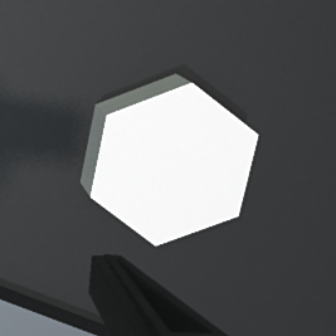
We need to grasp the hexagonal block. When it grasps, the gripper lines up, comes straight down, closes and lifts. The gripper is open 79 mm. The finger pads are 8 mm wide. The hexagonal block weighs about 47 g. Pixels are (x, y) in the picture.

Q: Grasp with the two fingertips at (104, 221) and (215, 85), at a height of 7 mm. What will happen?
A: It's held firmly, and lifts cleanly.
